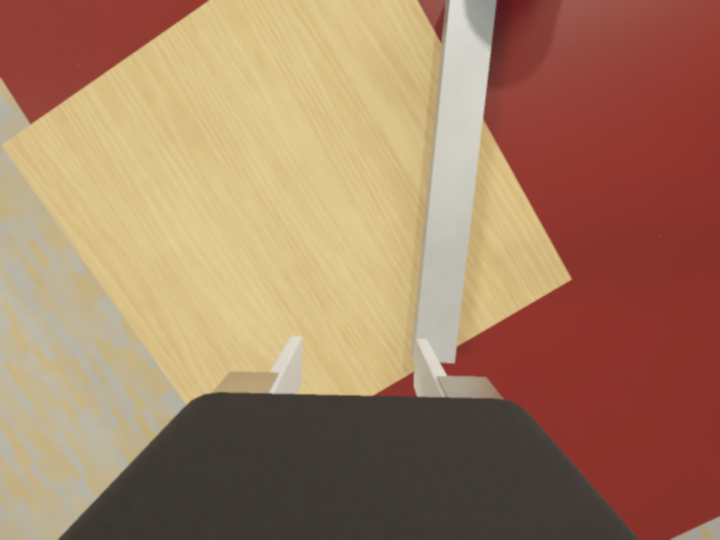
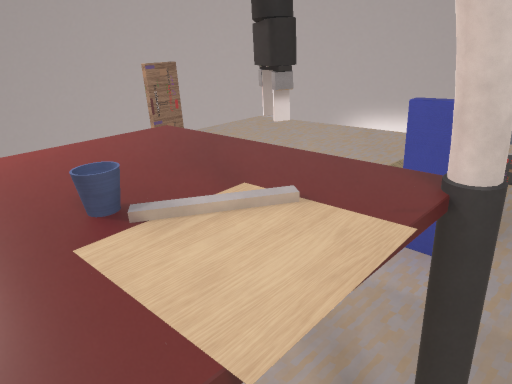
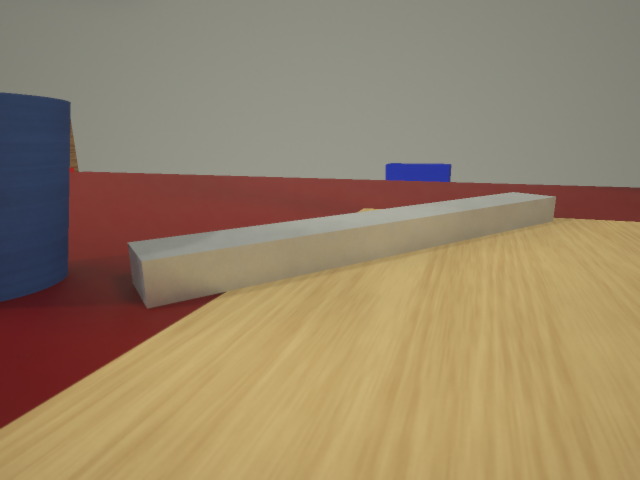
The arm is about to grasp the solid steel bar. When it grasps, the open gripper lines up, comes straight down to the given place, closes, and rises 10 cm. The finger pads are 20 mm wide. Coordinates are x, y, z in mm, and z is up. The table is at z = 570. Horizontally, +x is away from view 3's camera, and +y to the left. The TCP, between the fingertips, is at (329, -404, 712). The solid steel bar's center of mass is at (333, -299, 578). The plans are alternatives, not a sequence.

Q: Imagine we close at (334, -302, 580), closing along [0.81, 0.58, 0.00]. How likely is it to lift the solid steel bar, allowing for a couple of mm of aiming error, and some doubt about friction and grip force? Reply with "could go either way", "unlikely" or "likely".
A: likely

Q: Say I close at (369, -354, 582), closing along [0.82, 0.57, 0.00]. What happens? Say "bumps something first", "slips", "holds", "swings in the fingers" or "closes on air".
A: swings in the fingers

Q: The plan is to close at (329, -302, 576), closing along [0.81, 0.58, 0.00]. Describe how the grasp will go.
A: It's held firmly, and lifts cleanly.

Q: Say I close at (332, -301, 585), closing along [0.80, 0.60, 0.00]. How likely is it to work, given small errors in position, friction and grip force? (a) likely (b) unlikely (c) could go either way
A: c

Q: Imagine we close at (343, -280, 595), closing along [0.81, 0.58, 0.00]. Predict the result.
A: The fingers miss it, and close on air.

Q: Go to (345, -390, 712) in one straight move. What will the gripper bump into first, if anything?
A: Nothing

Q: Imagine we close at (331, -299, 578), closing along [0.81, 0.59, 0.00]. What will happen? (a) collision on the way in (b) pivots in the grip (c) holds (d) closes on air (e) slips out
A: c

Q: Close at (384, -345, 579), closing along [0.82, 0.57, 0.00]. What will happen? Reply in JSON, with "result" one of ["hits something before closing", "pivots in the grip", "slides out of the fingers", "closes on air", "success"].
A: {"result": "hits something before closing"}

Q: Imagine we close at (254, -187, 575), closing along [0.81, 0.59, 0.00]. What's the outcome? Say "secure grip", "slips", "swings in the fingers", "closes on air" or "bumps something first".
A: bumps something first

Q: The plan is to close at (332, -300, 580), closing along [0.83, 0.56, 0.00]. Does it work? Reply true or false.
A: true

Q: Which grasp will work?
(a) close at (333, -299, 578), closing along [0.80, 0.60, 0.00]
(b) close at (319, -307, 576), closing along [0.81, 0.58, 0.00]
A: (a)

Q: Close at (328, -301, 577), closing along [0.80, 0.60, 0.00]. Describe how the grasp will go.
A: It's held firmly, and lifts cleanly.
